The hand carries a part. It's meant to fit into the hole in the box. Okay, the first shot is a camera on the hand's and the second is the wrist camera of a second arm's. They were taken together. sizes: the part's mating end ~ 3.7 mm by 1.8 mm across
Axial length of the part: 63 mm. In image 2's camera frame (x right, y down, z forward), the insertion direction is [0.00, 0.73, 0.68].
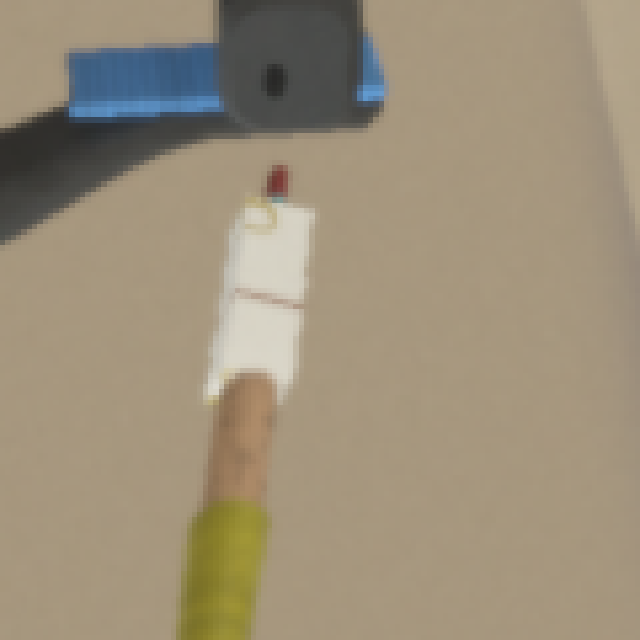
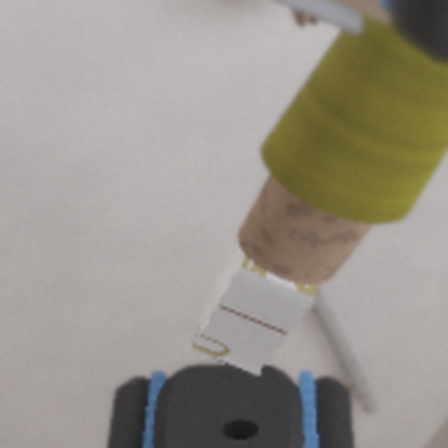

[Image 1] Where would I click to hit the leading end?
(278, 176)

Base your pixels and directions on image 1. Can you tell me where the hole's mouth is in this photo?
(275, 80)

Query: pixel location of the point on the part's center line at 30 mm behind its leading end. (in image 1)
(233, 495)

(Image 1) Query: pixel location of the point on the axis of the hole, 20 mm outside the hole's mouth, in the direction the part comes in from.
(279, 214)

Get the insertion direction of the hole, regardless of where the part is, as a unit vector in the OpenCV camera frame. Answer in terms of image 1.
[-0.01, -0.60, 0.80]

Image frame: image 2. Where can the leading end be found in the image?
(221, 352)

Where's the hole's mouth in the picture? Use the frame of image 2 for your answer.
(240, 429)

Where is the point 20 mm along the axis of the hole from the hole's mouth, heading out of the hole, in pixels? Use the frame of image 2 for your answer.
(236, 334)

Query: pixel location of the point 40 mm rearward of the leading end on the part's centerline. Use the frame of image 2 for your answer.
(375, 117)

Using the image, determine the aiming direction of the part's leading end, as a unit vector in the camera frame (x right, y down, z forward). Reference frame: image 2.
[-0.27, 0.62, 0.74]

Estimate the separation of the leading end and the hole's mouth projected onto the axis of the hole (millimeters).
17 mm

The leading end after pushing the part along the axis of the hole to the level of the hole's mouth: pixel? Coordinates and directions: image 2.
(226, 429)

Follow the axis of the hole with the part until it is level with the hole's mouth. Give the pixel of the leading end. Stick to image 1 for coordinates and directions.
(274, 67)

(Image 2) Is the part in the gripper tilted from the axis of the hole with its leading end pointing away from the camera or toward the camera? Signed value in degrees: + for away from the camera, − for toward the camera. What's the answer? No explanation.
9

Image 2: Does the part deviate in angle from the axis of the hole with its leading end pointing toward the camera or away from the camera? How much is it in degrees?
away, 9 degrees

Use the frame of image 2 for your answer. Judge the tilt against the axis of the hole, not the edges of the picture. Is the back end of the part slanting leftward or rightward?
It slants rightward.

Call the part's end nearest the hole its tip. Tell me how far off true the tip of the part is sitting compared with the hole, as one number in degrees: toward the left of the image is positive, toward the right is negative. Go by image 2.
15°

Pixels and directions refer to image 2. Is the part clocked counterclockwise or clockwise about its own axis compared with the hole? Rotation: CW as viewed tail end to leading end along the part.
clockwise

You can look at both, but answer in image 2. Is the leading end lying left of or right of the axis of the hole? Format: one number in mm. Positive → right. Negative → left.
-2

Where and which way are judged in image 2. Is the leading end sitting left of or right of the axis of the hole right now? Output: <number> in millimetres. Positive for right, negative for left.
-2
